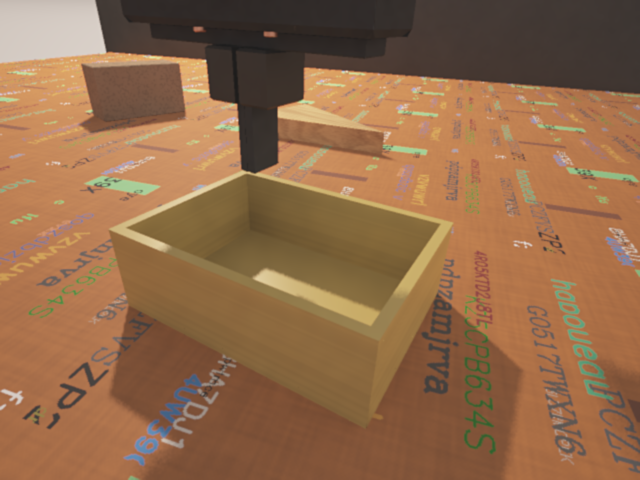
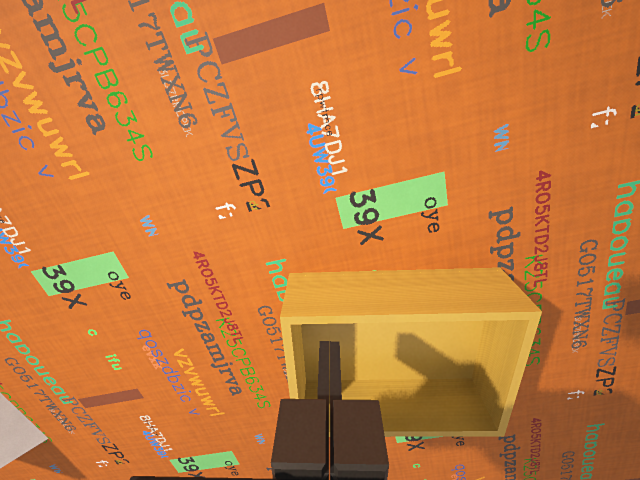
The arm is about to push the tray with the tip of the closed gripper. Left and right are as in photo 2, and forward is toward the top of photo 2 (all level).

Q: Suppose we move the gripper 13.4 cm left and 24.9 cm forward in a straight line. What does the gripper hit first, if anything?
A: Nothing
